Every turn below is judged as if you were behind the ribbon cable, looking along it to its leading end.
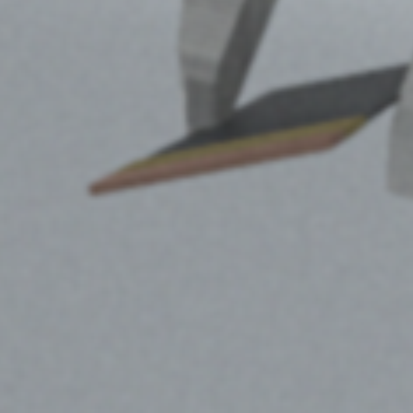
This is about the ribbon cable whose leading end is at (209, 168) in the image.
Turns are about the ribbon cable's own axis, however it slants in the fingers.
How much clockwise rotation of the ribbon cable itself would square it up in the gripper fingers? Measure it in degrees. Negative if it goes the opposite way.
-26

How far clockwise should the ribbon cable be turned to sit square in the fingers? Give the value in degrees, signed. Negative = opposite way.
-26
